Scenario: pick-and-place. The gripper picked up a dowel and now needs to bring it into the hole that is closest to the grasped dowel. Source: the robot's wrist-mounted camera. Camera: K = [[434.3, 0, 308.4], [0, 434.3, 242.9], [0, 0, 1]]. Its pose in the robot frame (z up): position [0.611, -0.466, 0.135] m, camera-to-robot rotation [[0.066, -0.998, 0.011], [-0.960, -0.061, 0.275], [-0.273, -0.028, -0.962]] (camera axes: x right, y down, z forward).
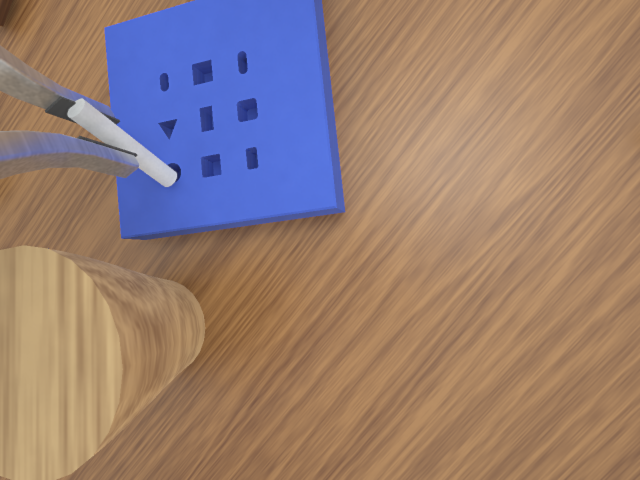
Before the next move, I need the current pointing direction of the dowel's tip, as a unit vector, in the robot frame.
[-0.36, -0.20, -0.91]
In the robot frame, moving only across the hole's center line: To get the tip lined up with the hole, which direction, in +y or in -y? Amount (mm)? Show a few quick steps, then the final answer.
Move down in the image ≈ -2.1 mm, along [-0.97, 0.24, 0.00]
Move away from the camera ≈ 0.6 mm, along [0.24, 0.97, 0.00]
y: -2.1 × 0.24 + 0.6 × 0.97 = 0.1 mm
Answer: 0.1 mm +y
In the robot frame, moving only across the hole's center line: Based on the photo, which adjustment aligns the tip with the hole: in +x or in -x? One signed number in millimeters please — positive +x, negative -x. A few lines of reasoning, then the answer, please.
Move down in the image ≈ -2.1 mm, along [-0.97, 0.24, 0.00]
Move away from the camera ≈ 0.6 mm, along [0.24, 0.97, 0.00]
x: -2.1 × -0.97 + 0.6 × 0.24 = 2.2 mm
Answer: 2.2
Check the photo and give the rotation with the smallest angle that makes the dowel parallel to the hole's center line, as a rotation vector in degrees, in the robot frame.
[12, -21, 0]
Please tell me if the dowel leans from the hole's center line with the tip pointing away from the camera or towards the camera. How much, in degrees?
17° towards
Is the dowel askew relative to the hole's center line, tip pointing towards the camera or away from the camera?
Towards
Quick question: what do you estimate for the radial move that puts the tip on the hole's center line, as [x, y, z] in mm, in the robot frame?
[2.2, 0.1, 0.0]
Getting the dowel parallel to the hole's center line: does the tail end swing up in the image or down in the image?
Down
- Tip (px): (169, 178)
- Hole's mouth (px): (172, 172)
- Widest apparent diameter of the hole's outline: 20 px
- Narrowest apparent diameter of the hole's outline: 17 px
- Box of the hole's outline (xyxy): [163, 162, 181, 183]
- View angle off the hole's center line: 35°
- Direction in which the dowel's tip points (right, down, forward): [0.42, 0.39, 0.82]
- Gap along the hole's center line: 1.4 mm
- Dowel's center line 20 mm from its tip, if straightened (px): (127, 166)
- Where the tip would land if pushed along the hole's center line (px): (172, 179)
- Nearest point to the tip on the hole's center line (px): (169, 172)
